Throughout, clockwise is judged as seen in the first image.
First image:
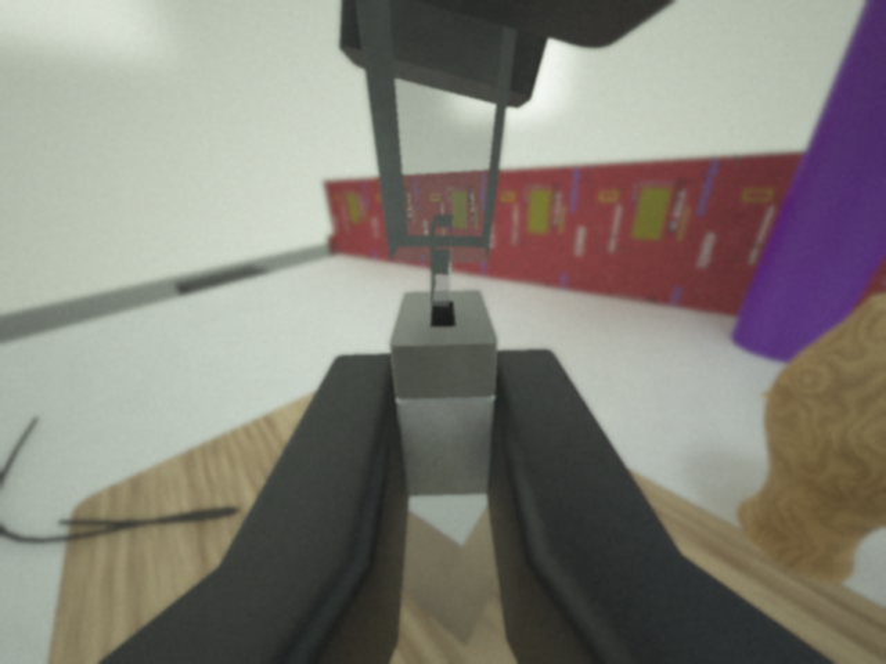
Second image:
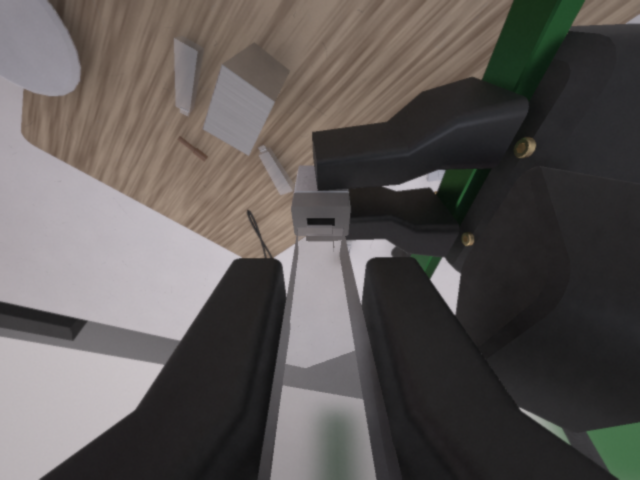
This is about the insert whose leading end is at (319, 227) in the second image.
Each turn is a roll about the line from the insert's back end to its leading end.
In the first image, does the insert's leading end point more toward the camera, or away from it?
away

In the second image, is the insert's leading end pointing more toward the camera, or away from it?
away

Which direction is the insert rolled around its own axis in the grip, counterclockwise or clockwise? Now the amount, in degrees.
clockwise, 4°
